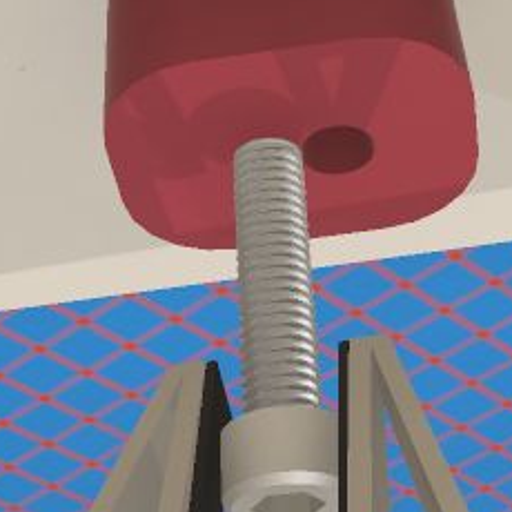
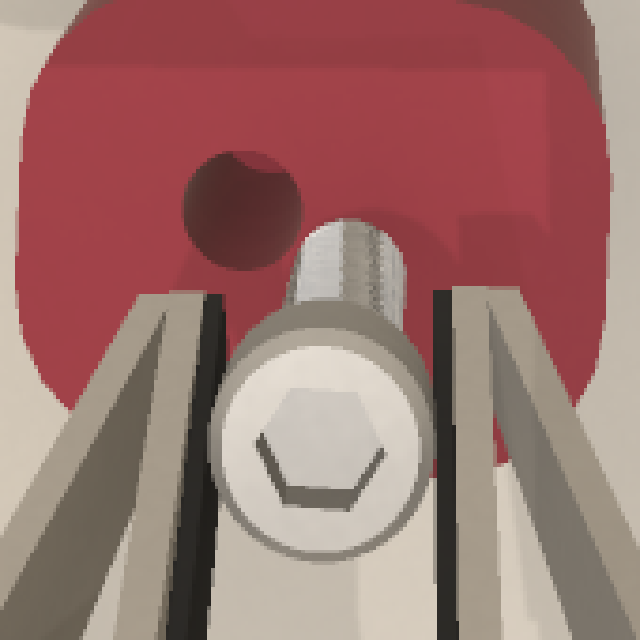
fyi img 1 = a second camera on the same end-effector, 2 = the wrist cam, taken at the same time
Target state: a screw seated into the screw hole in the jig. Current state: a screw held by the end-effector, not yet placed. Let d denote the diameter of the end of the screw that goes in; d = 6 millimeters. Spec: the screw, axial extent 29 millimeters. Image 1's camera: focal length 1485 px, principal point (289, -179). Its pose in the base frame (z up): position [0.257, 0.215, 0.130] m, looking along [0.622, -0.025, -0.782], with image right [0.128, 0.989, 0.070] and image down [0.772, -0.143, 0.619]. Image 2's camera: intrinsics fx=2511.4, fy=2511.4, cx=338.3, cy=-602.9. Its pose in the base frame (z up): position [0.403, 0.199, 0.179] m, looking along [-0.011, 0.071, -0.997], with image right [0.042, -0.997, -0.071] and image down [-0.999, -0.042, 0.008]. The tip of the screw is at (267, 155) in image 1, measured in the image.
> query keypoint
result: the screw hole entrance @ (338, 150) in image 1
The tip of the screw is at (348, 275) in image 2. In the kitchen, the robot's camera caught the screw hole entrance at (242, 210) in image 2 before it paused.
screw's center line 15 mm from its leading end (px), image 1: (277, 324)
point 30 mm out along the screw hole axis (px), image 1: (379, 491)
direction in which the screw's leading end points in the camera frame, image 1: [-0.06, -0.70, 0.71]
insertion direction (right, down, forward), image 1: [-0.07, -0.62, 0.78]
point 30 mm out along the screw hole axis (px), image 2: (162, 453)
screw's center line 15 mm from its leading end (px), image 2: (335, 356)
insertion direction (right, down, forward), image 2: [0.07, -0.01, 1.00]
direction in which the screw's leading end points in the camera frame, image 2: [0.04, 0.10, 0.99]
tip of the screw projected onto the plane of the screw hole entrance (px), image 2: (350, 265)
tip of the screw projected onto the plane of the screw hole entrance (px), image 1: (266, 141)
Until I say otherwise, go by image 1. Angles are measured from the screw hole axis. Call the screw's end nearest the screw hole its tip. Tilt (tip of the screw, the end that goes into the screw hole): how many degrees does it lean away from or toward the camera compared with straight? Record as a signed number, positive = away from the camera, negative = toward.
-6°
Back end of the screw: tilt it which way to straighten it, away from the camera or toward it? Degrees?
Toward the camera, 6°
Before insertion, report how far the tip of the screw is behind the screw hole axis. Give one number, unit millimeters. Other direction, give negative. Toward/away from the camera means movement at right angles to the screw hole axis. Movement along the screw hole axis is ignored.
-2.2
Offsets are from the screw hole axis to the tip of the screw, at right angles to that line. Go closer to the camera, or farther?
Farther.
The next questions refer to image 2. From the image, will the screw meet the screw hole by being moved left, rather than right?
Yes
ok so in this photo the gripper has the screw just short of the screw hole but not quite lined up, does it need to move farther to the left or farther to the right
farther to the left
